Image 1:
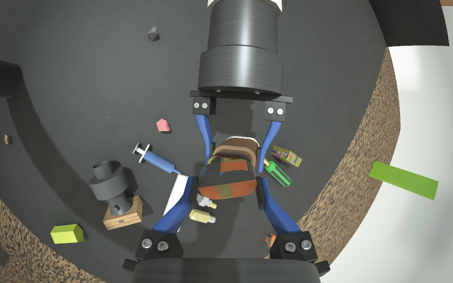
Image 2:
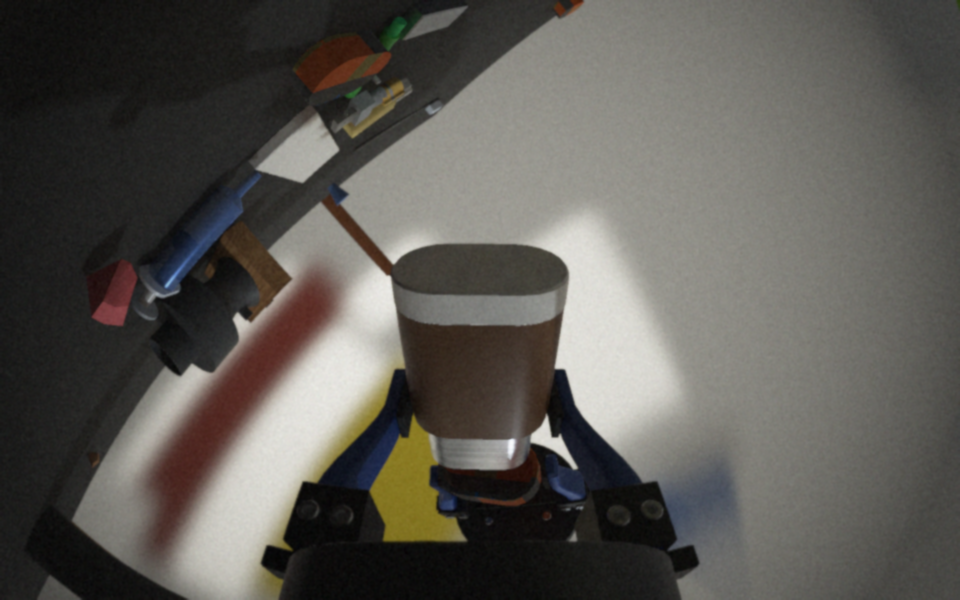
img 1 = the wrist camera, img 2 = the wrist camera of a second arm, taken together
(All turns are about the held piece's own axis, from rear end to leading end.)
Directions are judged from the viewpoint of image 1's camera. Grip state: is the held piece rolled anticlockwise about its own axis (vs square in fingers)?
yes
